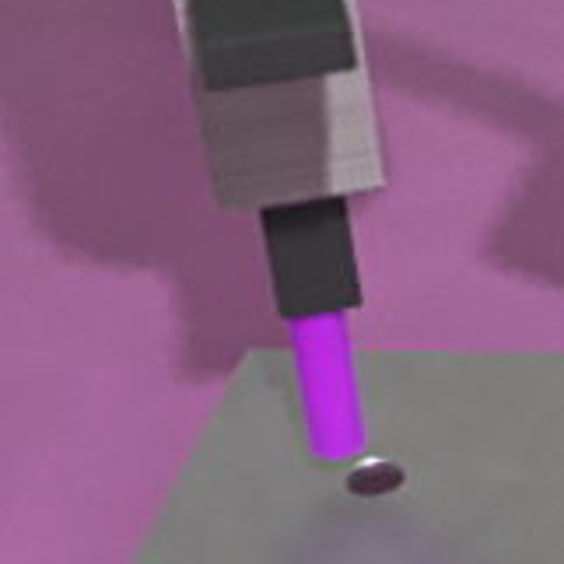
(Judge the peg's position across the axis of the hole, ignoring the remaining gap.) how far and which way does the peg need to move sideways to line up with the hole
5.0 mm right
